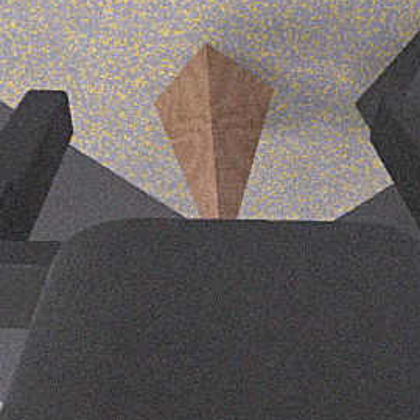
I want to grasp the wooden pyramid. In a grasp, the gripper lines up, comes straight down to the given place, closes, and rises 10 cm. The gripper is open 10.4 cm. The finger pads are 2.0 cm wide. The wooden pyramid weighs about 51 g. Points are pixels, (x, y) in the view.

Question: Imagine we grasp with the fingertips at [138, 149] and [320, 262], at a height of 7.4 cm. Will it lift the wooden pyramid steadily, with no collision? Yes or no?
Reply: Yes
